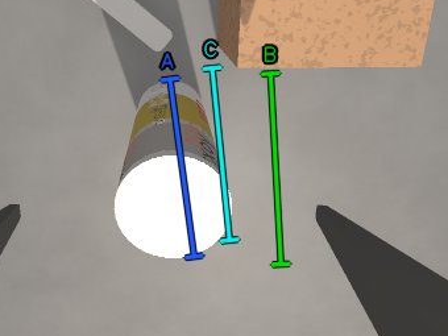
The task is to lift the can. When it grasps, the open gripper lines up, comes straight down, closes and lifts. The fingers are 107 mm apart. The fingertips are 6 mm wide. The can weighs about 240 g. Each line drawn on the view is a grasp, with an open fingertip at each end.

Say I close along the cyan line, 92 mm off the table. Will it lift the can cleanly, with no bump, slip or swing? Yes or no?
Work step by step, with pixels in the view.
Open fingertips: (212, 68) and (229, 240)
Way in: clear.
The fingers overlap it by 42 mm from their tips.
They meet a corner or a slope.
That's too steep for friction to hold.
Answer: No
